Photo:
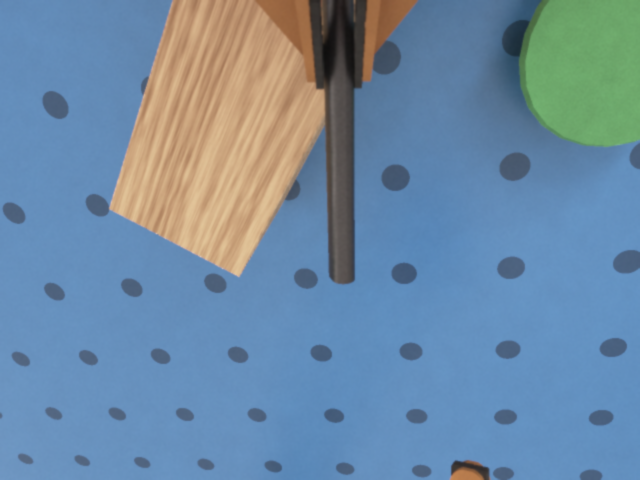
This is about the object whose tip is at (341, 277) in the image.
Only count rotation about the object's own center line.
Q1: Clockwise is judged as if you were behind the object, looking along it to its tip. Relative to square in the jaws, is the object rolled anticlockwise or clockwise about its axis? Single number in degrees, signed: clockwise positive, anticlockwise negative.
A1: -19
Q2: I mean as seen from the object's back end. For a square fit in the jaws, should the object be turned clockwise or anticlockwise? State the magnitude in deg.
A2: 19° clockwise
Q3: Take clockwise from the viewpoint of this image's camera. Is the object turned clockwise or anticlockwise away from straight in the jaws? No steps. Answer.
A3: anticlockwise
